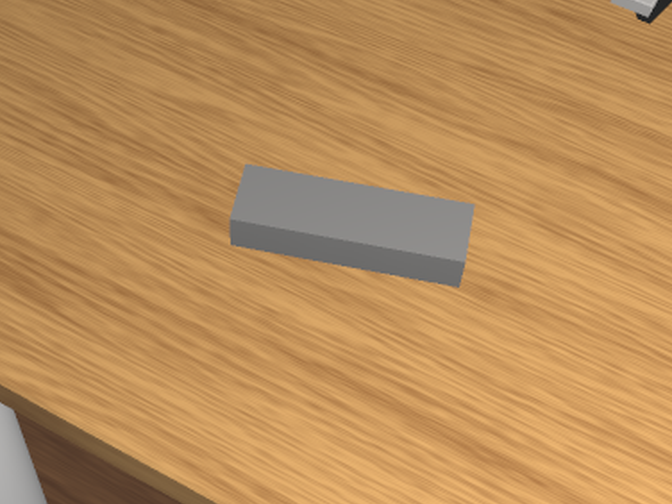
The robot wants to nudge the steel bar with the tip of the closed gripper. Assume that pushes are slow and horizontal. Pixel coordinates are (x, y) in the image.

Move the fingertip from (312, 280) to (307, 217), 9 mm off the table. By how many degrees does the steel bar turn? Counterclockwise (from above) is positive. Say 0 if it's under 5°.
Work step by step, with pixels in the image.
In the image, it goes mostly up.
The center of mass is at (351, 224). Projected to the push's height, it's at (350, 228).
The push's line passes left of the center of mass.
Pushing up, left of the center of mass, turns it clockwise.
Answer: -30
